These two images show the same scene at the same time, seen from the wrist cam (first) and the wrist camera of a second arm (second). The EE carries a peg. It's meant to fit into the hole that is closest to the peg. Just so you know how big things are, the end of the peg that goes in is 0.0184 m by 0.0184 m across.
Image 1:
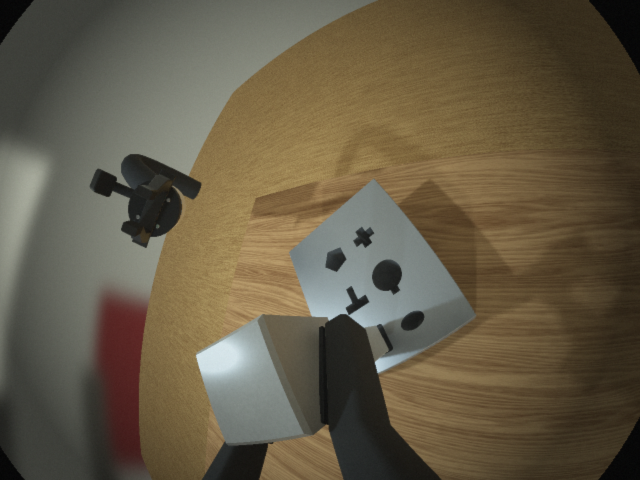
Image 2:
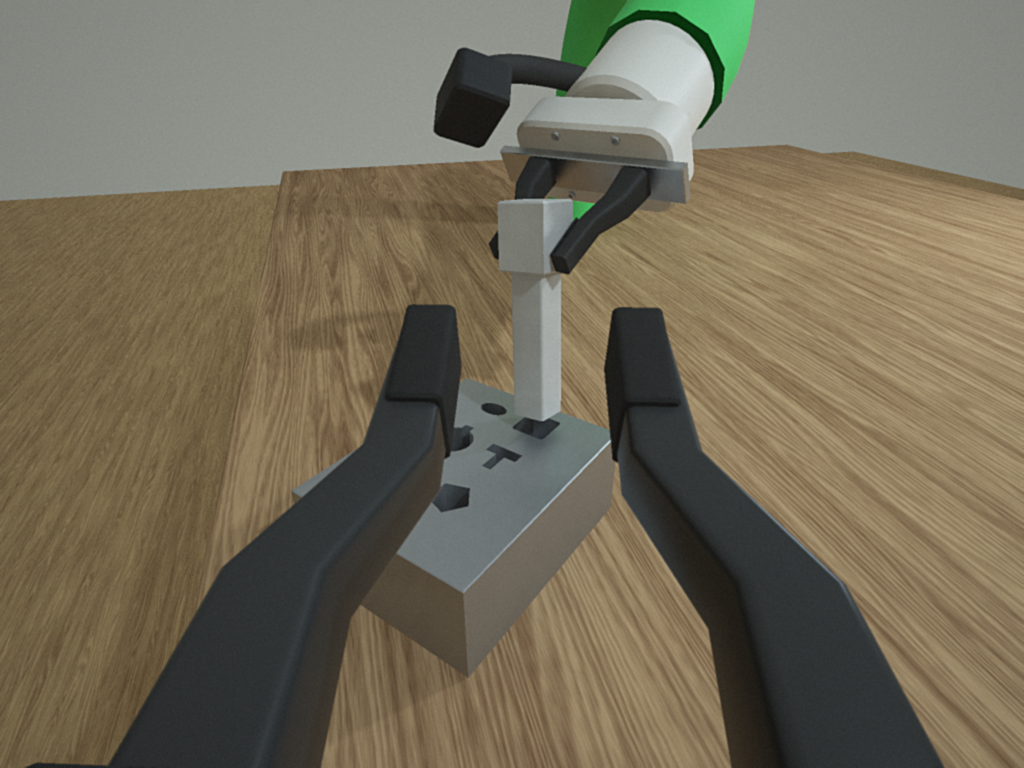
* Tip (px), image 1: [369, 344]
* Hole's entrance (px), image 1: [375, 342]
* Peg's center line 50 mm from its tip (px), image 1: [340, 357]
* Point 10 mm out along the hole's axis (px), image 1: [368, 343]
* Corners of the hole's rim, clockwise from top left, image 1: [357, 336], [381, 322], [394, 349], [368, 362]
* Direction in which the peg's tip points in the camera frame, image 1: [0.48, 0.28, 0.83]
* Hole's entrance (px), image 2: [536, 425]
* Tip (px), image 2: [537, 412]
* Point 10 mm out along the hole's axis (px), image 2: [536, 409]
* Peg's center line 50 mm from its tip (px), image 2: [536, 319]
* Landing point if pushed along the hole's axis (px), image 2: [537, 425]
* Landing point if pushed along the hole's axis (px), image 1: [375, 343]

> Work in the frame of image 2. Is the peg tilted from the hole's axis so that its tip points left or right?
Right

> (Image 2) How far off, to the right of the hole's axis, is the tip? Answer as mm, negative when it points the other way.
0.5

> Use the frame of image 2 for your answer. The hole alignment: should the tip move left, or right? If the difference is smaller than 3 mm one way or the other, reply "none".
none

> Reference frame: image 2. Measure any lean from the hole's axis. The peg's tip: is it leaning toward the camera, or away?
toward

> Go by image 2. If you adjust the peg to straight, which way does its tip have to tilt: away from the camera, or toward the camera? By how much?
Away from the camera, 11 degrees
